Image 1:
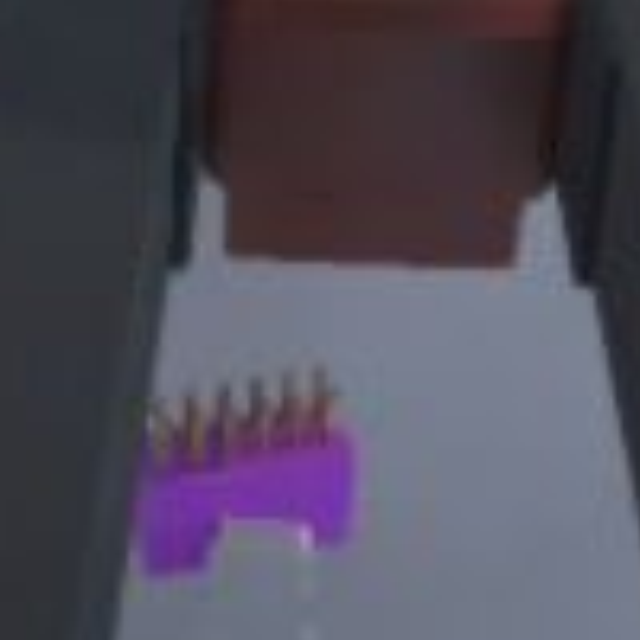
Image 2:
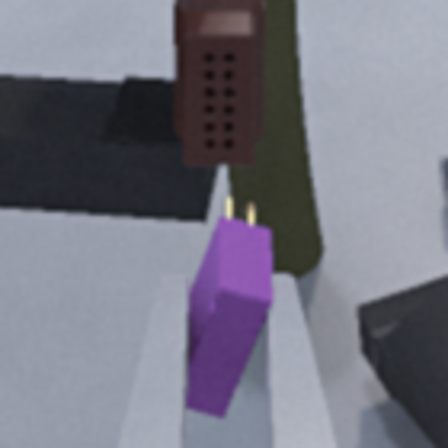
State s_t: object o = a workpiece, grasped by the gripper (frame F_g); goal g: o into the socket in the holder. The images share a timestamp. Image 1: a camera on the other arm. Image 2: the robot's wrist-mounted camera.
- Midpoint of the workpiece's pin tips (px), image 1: (244, 396)
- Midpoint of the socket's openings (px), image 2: (218, 102)
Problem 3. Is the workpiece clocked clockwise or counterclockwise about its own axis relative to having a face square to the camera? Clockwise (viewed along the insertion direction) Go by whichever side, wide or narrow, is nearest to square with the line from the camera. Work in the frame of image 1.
Clockwise
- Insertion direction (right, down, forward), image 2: [0.00, -0.34, 0.94]
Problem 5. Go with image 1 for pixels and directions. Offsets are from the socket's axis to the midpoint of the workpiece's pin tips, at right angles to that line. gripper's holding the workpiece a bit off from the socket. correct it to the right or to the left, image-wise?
to the right
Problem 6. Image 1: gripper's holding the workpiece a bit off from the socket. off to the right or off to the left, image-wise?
to the left
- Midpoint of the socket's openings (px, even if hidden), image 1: (369, 225)
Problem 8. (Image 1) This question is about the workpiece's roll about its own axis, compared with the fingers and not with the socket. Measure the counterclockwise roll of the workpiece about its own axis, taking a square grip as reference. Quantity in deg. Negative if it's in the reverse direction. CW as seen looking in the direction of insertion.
-18.9
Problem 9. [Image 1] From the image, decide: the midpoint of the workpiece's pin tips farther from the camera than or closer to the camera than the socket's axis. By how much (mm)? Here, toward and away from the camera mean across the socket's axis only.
0 mm
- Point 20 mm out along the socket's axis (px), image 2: (218, 188)
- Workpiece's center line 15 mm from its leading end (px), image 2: (221, 329)
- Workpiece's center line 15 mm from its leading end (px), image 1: (238, 508)
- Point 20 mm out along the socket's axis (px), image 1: (351, 403)
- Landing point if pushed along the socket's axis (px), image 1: (253, 214)
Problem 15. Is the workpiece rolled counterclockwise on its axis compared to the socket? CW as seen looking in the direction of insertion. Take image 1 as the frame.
No
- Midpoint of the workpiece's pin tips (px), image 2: (222, 247)
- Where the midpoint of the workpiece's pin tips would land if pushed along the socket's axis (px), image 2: (222, 155)
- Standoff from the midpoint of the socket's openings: 20 mm
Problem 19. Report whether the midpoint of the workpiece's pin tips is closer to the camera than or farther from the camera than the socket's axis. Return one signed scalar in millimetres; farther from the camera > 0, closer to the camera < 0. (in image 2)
8
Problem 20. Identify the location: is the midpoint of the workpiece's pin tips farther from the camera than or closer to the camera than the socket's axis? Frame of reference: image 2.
Farther
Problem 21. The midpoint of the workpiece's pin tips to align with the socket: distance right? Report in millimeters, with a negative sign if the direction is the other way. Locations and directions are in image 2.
-1
